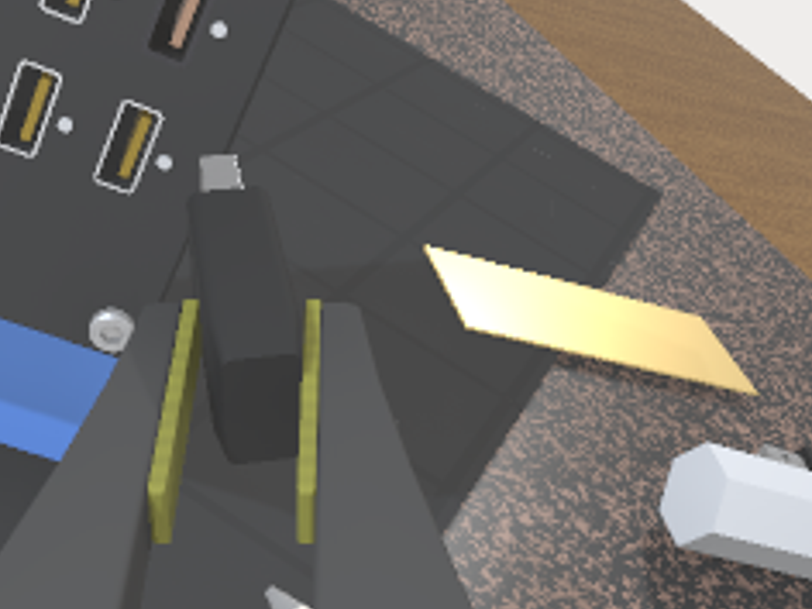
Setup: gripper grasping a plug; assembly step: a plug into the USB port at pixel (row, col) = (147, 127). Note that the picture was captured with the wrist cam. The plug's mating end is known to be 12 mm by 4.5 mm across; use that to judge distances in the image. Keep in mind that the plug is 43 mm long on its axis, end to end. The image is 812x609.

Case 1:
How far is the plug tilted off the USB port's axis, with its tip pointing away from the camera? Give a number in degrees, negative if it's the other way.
-3
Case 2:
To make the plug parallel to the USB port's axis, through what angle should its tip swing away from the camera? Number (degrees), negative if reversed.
+3
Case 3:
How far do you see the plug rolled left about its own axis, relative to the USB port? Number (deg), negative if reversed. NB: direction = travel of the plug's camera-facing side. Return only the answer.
+24
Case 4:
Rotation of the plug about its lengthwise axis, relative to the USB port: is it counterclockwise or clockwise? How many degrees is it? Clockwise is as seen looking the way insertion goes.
Counterclockwise, 24 degrees
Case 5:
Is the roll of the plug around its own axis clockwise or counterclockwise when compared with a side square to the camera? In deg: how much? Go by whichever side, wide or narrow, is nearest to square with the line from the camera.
Clockwise, 7 degrees
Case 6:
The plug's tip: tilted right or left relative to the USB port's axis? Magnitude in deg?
Left, 10 degrees
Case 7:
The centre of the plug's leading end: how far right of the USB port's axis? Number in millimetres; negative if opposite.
+13.0
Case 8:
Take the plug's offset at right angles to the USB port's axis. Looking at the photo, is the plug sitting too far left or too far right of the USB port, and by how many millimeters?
Too far right, 13.0 mm
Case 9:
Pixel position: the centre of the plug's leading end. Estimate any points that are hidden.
x=219, y=195
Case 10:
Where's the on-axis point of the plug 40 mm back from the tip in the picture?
x=259, y=390
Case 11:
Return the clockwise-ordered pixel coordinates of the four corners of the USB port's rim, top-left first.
x=125, y=102, x=160, y=115, x=130, y=191, x=95, y=179
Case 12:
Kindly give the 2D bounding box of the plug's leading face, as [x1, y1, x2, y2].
[199, 152, 238, 235]
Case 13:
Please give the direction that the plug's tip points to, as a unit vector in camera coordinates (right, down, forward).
[-0.18, -0.59, 0.79]
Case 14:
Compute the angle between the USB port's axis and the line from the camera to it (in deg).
26 degrees
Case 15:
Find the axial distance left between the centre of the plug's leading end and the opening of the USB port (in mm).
14.2 mm
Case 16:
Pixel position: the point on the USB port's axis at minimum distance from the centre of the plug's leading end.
x=115, y=194
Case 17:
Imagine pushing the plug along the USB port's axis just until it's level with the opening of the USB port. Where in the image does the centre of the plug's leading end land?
x=224, y=148
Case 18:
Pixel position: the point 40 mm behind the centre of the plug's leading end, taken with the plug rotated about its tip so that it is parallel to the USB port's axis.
x=199, y=369
